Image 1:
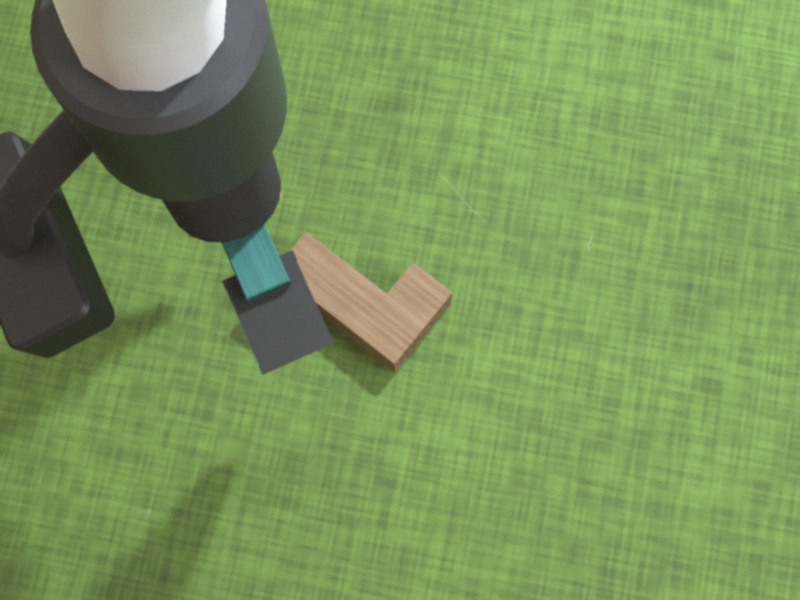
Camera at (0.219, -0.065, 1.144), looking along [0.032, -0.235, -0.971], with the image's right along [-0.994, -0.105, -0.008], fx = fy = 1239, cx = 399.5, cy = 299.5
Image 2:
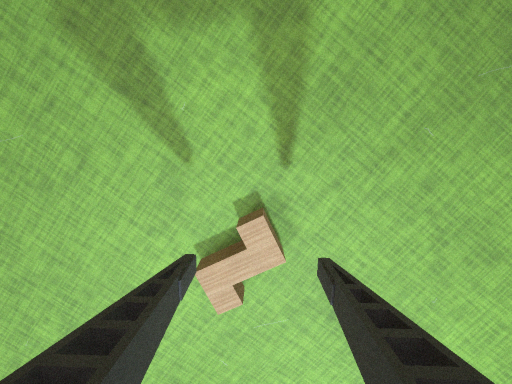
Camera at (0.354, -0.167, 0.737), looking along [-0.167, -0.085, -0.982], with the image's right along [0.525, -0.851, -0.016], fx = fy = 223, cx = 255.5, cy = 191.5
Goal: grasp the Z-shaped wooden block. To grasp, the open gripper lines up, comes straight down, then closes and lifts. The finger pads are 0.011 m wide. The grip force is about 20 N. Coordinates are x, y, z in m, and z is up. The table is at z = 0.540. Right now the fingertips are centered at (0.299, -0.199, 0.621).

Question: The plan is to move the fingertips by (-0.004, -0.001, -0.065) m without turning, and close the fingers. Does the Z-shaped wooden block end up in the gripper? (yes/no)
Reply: yes

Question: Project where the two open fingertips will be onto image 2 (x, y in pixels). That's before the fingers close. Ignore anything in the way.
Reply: (216, 228) and (296, 230)

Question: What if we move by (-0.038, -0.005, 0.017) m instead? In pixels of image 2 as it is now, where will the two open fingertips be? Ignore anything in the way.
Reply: (159, 341) and (290, 346)

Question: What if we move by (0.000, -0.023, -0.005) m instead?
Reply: (231, 277) and (346, 280)
